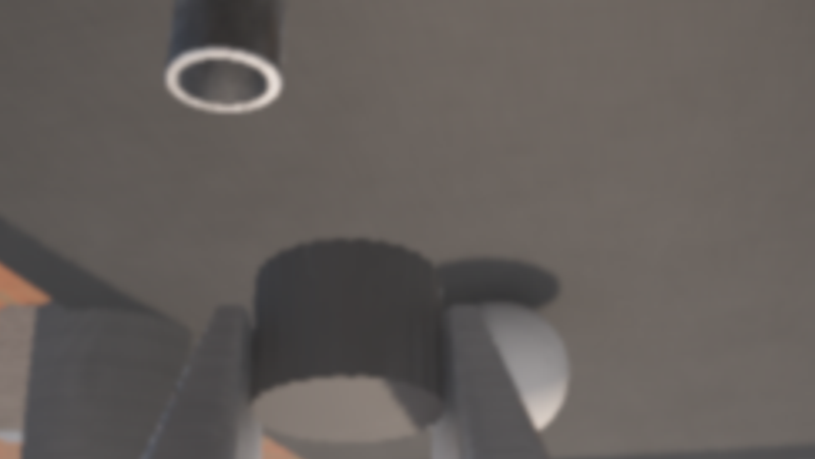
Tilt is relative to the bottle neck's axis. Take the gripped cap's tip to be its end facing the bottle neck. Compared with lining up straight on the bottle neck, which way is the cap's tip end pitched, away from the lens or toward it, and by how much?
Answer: Away from the lens, 6.3°
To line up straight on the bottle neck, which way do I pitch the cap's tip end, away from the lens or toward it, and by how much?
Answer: Toward the lens, 6.3°
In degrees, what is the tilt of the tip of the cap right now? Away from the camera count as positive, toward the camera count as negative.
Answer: +6.3°
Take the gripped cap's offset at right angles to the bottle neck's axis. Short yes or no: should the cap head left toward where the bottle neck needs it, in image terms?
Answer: Yes
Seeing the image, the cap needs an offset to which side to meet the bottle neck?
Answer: The left
